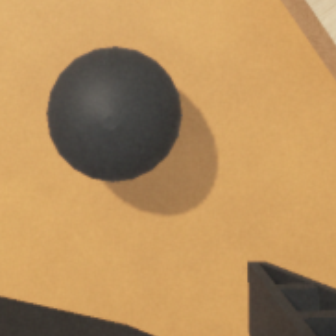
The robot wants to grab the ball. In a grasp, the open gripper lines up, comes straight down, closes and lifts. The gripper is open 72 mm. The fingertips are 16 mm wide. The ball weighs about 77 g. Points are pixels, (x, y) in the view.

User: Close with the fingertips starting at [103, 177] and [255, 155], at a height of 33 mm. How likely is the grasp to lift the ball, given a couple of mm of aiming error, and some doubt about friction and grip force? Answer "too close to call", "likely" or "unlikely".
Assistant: unlikely
